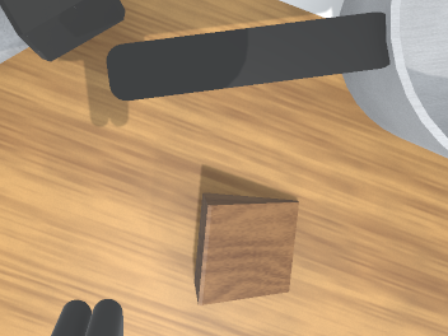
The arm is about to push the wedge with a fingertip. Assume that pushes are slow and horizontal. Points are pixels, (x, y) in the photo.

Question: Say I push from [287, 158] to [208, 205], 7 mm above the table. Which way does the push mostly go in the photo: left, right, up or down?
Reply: left

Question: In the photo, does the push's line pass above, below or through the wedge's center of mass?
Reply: Above it

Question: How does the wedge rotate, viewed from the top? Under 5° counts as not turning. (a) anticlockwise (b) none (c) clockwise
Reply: a
